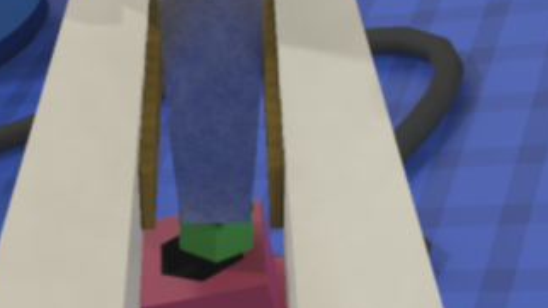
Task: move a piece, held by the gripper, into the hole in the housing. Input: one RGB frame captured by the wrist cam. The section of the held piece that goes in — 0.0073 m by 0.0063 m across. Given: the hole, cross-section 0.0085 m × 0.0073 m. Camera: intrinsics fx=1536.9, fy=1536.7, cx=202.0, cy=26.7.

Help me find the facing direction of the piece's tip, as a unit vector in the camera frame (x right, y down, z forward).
[0.02, 0.85, 0.52]
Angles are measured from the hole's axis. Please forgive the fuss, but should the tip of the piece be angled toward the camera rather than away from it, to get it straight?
Yes
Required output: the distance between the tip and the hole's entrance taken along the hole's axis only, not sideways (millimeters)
0.8 mm
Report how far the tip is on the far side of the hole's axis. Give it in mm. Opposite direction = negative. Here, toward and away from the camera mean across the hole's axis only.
0.4
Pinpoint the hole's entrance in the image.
(201, 251)
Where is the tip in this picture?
(216, 236)
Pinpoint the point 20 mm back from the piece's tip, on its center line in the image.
(212, 42)
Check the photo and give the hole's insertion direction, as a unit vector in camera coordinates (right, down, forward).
[0.22, 0.85, 0.48]
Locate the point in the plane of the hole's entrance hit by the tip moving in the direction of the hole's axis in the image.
(218, 243)
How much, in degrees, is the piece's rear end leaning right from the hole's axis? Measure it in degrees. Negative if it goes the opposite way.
10.9
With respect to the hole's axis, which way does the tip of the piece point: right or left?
left
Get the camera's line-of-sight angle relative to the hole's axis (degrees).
53.5°
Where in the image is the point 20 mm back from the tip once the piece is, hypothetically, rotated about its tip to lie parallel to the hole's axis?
(164, 42)
